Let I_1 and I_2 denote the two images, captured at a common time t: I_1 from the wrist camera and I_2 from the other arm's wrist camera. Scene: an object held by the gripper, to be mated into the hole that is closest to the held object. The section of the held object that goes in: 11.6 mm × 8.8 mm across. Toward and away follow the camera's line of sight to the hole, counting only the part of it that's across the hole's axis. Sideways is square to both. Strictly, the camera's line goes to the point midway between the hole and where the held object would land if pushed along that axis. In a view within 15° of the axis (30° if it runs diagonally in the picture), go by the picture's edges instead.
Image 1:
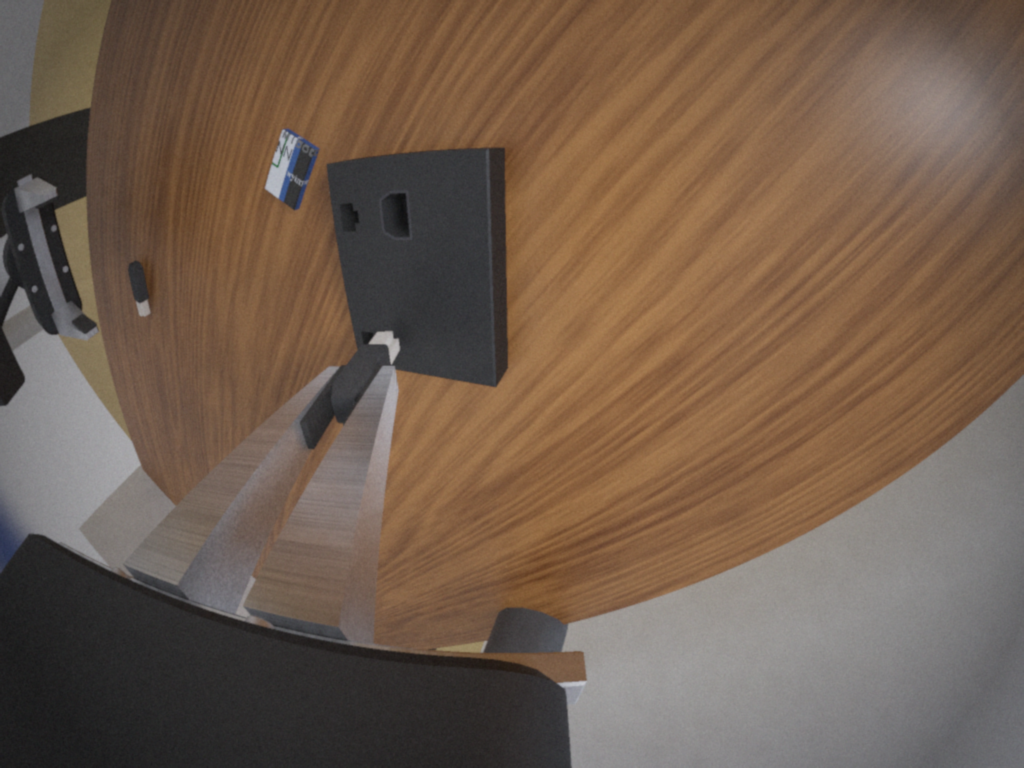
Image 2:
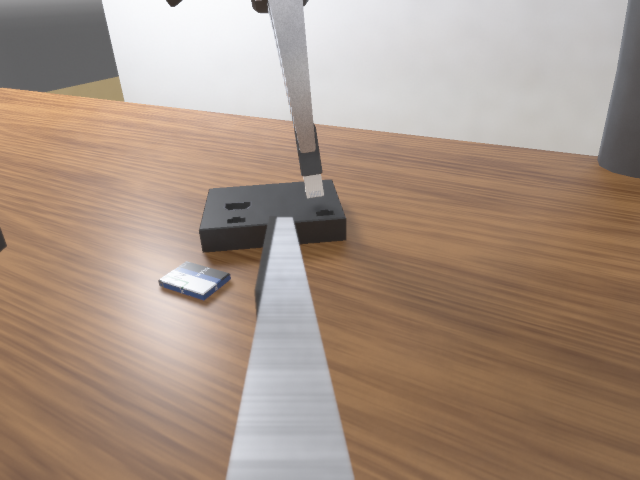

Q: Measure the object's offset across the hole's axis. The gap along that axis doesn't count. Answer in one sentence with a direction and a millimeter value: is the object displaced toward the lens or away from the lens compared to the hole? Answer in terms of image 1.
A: It is displaced 15 mm toward the lens.

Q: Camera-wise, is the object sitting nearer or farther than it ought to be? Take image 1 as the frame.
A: nearer

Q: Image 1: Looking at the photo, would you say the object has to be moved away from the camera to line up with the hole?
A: Yes

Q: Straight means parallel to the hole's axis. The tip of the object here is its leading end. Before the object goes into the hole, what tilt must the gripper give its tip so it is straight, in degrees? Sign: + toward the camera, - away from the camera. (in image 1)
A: +17°

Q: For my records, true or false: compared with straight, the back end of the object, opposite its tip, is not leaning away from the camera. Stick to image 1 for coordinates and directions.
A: True

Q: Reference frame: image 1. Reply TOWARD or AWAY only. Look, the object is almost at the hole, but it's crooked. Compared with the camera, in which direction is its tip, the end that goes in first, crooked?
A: AWAY
